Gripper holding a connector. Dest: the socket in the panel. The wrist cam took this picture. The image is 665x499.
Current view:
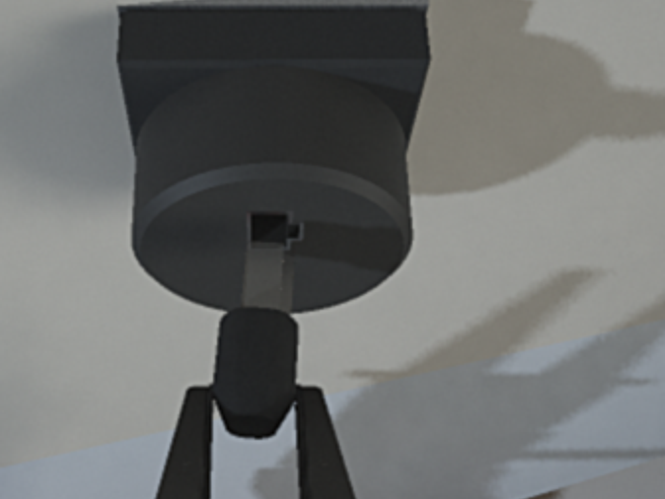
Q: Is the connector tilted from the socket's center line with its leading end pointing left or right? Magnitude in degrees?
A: 4° right
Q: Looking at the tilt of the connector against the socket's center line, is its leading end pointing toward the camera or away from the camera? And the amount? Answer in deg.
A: 5° away
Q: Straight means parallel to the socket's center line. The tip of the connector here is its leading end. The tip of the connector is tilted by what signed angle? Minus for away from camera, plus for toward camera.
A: -5°
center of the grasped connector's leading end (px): (265, 260)
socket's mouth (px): (269, 231)
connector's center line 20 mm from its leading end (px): (257, 353)
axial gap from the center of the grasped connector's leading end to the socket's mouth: 6.2 mm
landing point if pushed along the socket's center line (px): (264, 231)
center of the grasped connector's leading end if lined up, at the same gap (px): (269, 259)
